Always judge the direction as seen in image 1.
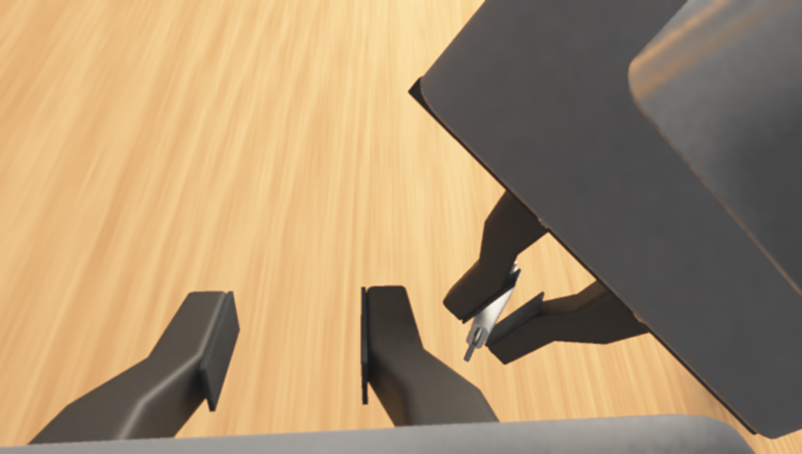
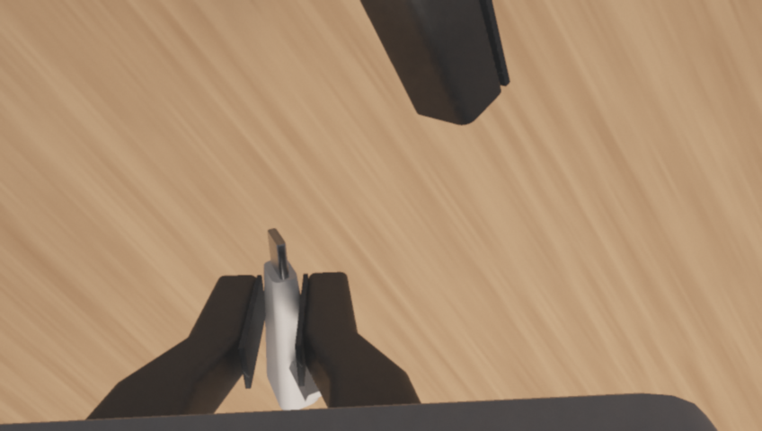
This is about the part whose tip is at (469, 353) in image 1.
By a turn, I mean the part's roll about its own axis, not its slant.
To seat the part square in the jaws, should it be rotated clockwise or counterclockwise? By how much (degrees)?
Clockwise, 24°

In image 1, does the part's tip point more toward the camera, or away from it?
Toward

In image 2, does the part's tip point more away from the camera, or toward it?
Toward
